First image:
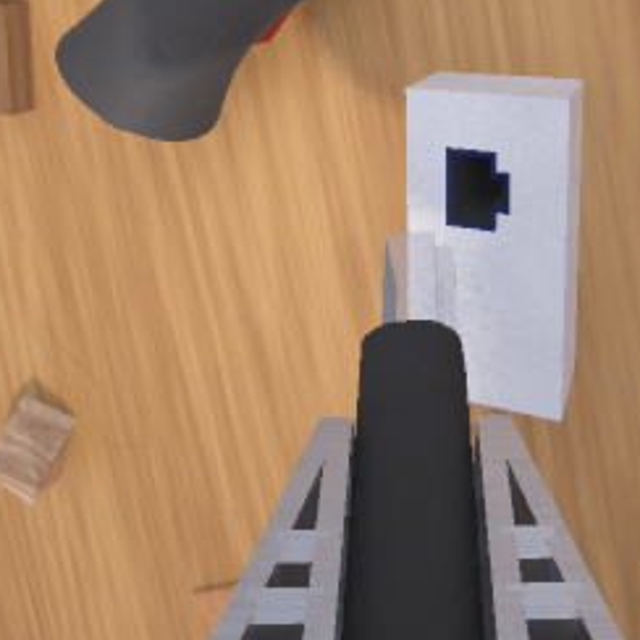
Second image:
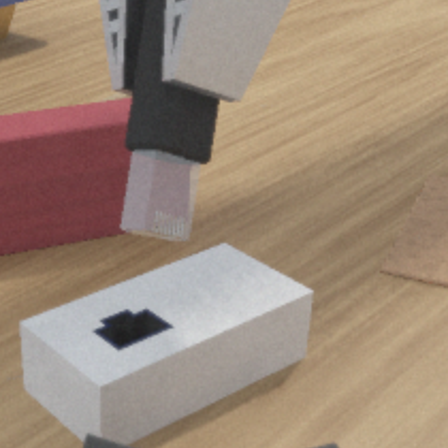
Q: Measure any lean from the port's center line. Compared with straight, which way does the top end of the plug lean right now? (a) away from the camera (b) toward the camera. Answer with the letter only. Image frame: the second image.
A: a
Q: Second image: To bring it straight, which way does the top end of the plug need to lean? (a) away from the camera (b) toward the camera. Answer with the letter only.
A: b
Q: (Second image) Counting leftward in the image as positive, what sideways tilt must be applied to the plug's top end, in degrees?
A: 8°
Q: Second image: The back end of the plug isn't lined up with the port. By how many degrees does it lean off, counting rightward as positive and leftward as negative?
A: +8°
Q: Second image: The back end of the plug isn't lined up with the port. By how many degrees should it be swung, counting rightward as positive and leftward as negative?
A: -8°
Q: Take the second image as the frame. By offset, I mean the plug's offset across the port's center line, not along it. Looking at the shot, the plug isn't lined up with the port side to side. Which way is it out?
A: Right
